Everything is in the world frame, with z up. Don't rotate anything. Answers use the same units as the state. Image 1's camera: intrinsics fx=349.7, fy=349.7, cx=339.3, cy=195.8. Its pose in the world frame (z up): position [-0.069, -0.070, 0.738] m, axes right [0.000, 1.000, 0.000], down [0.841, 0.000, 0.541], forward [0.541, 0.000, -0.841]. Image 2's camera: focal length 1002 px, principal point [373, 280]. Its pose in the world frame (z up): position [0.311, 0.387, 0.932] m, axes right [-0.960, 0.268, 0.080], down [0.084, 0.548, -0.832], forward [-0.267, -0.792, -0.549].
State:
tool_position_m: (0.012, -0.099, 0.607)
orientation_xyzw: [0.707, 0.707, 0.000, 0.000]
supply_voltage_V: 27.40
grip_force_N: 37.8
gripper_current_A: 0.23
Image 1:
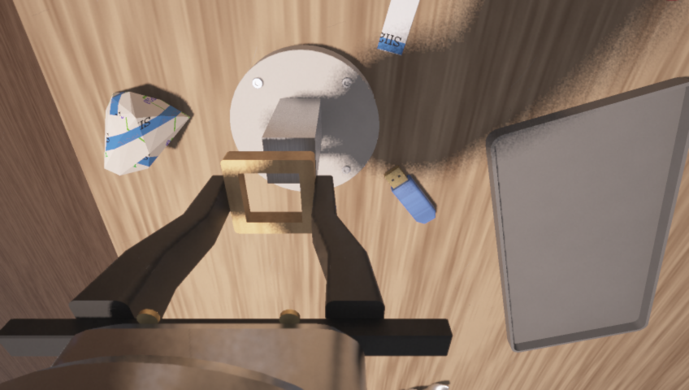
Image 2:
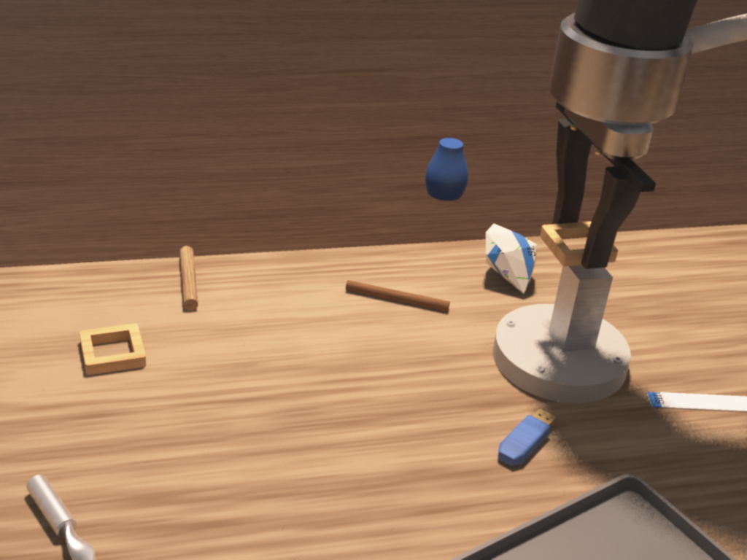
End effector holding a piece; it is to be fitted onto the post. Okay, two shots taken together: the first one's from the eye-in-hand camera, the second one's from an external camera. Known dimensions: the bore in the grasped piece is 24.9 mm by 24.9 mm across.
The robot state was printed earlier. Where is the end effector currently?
(0.012, -0.099, 0.607)
